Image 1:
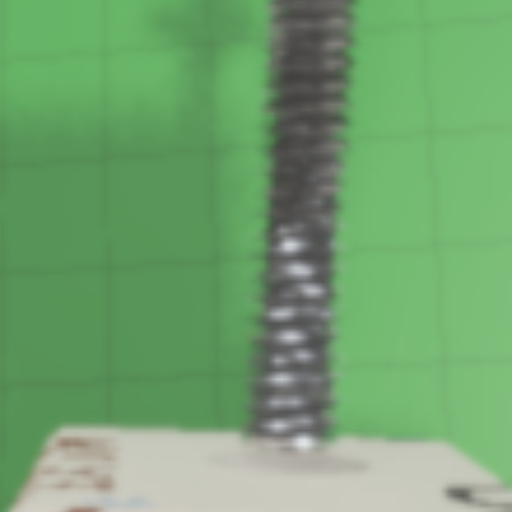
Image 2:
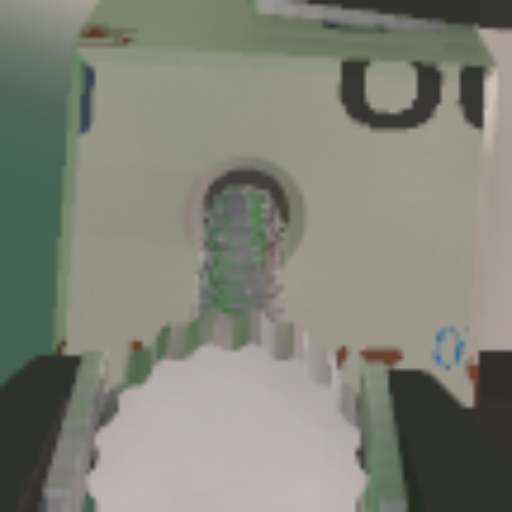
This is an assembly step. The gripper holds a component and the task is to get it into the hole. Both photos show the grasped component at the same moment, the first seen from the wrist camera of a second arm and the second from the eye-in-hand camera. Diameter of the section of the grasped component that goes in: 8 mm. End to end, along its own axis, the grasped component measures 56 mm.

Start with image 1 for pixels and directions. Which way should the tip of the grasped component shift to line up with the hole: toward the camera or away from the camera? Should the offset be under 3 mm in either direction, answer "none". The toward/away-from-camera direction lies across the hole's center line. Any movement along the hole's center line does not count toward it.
none
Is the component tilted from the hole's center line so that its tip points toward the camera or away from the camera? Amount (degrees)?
0°
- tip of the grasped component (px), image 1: (289, 445)
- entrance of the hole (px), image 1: (288, 462)
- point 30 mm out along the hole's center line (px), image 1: (309, 75)
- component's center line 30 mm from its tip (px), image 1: (309, 59)
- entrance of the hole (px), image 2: (244, 217)
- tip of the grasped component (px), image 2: (243, 221)
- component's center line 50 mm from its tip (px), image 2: (229, 444)
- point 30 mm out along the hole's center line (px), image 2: (237, 329)
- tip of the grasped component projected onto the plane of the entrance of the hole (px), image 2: (243, 217)
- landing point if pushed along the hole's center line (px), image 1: (288, 462)
